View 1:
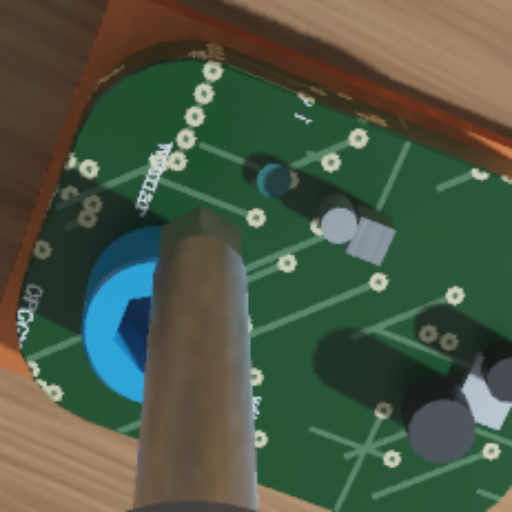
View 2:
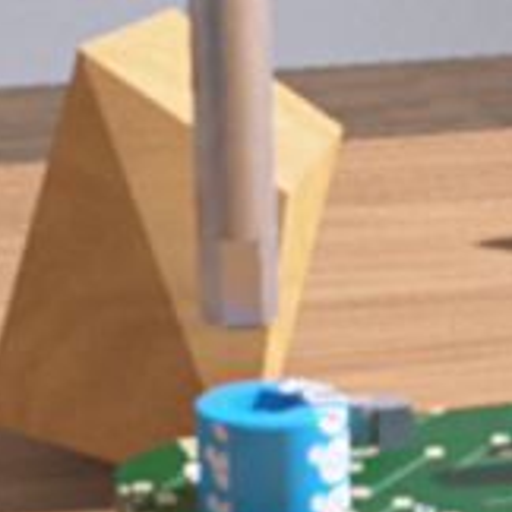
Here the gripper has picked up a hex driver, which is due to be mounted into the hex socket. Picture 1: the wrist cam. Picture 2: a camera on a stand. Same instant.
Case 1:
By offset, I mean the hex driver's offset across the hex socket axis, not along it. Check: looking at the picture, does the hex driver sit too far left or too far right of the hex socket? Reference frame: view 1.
Too far right
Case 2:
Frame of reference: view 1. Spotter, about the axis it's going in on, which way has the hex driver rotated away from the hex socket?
Counterclockwise
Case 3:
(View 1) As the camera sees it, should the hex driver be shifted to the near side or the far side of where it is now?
the far side
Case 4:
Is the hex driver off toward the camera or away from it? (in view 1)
toward
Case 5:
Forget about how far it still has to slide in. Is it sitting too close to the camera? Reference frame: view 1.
Yes
